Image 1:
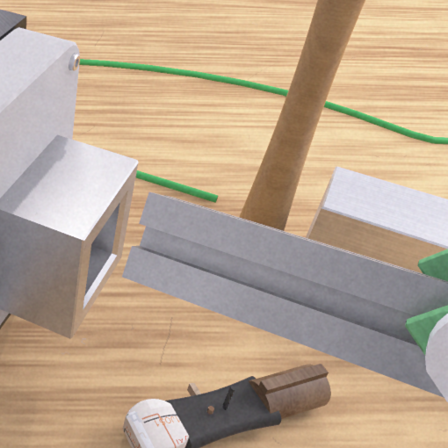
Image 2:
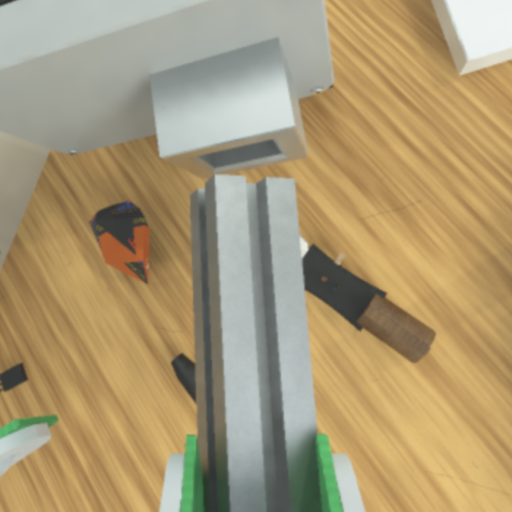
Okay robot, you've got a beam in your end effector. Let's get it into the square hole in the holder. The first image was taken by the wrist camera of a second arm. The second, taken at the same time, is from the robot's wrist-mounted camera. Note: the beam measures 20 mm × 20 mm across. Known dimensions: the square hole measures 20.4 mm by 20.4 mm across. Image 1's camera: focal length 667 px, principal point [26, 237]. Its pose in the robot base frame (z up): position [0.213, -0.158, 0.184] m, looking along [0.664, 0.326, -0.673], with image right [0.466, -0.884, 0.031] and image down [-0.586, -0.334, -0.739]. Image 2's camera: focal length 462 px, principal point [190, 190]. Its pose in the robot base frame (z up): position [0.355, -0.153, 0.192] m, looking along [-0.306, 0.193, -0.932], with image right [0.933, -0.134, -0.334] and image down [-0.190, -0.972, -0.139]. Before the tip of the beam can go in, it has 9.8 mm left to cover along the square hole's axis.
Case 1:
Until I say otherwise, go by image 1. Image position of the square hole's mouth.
[105, 250]

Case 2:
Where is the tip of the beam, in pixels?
[148, 235]

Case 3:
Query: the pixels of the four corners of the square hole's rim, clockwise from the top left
[125, 196], [115, 254], [85, 304], [93, 244]

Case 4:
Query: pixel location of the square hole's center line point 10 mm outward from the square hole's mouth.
[142, 264]

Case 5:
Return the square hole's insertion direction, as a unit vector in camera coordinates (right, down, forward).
[-0.88, -0.33, 0.33]

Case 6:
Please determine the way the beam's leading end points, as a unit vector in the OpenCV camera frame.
[-0.84, -0.31, 0.43]

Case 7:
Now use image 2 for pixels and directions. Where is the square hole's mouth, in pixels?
[240, 157]

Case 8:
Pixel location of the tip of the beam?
[239, 187]

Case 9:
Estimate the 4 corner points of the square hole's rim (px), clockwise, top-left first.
[193, 158], [271, 140], [283, 157], [215, 171]

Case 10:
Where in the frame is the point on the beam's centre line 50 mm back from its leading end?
[251, 403]

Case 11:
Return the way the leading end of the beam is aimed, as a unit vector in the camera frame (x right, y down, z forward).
[-0.03, -0.97, 0.25]

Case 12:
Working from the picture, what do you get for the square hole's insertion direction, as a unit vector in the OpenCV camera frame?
[-0.13, -0.97, 0.19]

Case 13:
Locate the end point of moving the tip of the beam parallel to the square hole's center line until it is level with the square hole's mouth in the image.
[233, 150]

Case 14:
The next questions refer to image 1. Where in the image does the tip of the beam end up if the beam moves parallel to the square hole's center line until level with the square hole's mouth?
[110, 221]

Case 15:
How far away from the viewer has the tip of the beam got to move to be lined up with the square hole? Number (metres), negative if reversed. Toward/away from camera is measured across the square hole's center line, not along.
0.0062

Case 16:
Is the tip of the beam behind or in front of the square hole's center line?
in front

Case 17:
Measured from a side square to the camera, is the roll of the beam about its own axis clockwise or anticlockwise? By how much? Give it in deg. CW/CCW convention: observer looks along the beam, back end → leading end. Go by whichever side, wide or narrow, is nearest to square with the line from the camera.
anticlockwise, 4.9°

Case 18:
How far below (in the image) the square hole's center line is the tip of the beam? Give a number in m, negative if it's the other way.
-0.0070

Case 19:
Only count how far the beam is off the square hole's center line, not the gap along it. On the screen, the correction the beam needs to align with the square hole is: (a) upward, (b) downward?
(b) downward

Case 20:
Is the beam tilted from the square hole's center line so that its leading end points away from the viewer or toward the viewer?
away

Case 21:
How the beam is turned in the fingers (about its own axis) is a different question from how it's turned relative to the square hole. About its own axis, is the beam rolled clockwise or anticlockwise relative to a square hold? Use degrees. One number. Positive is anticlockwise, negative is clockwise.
-23.4
